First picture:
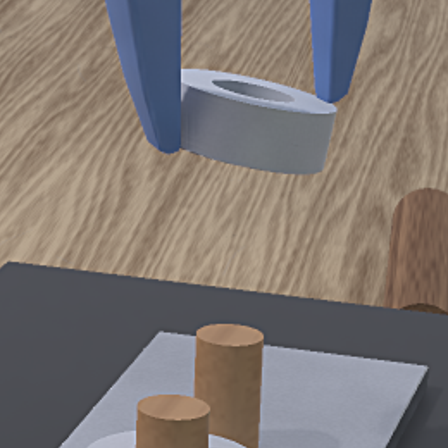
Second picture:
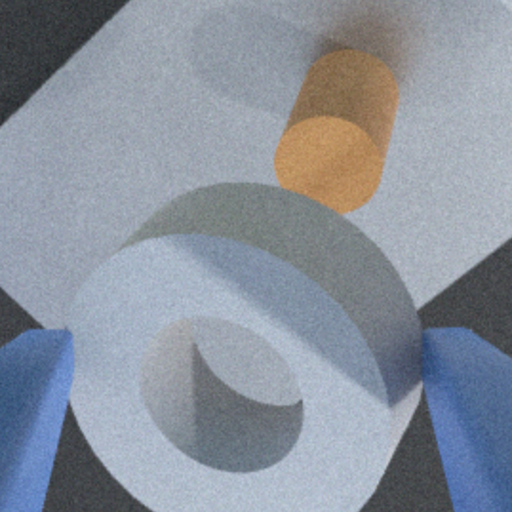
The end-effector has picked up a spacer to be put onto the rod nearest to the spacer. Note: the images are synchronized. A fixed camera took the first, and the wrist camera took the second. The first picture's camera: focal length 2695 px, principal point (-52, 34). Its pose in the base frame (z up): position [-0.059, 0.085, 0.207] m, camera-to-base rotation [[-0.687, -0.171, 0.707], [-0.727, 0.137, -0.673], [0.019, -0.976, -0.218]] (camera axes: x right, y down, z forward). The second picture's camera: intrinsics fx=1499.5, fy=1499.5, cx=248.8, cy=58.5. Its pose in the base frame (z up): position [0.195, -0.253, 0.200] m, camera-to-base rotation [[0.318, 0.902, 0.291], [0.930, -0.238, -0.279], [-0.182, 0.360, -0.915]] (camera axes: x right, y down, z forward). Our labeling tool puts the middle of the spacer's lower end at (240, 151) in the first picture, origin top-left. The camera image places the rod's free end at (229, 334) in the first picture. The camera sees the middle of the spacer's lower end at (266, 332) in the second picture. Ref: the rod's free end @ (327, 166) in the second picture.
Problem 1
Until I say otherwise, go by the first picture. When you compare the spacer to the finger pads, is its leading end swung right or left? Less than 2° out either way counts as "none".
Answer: left

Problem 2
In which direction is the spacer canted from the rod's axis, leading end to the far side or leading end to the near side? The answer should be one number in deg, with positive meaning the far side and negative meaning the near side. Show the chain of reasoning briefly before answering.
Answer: If it were straight, the spacer would be seen about 75° from end-on
It's seen about 80° from end-on
Its back end leans 80 - 75 = 5° to the far side, so its leading end points to the near side
Answer: -5

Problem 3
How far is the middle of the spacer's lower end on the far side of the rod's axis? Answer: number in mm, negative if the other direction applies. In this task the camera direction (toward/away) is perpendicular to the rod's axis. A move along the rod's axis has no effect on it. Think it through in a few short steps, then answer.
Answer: The first picture: leading end at (240, 151), rod at (229, 334)
The second picture: leading end at (266, 332), rod at (327, 166)
Let g be the gap along the axis, d the offset away from the first picture's camera, and s the offset to the right in the first picture
s ≈ 0.4 mm
In the first picture it looks 35.0 mm out along the axis: 0.95 g + 0.32 d = 35.0
In the second picture it looks 17.4 mm out along the axis: 0.45 g + 0.86 d - 0.25 s = 17.4
Solving: g = 36.4 mm, d = 1.3 mm
Answer: 1.3

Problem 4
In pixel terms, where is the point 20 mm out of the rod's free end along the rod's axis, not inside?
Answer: (234, 235)

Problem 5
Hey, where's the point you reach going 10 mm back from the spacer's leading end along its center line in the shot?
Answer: (251, 100)

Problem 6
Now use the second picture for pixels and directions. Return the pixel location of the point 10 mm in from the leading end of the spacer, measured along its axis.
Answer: (227, 385)

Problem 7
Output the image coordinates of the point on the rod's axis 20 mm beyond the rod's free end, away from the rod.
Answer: (302, 245)

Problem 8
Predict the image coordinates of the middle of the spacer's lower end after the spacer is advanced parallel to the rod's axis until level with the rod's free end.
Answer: (318, 173)

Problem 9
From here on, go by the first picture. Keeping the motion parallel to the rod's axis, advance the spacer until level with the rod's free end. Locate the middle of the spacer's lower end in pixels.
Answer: (232, 332)
